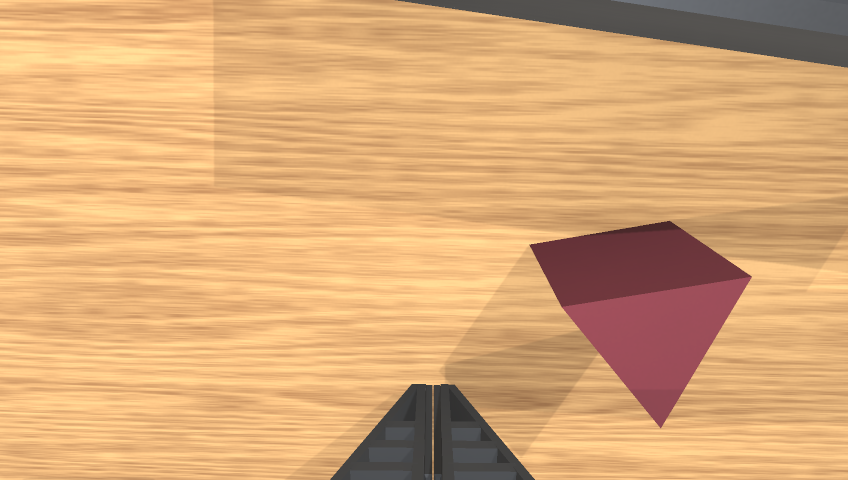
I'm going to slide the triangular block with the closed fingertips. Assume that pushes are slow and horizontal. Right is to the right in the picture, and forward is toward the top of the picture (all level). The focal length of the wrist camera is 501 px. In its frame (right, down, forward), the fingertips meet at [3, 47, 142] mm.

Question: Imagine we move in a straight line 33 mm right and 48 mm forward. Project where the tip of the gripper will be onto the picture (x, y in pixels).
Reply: [567, 247]

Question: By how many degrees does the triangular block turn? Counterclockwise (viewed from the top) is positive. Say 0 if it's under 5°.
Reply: -39
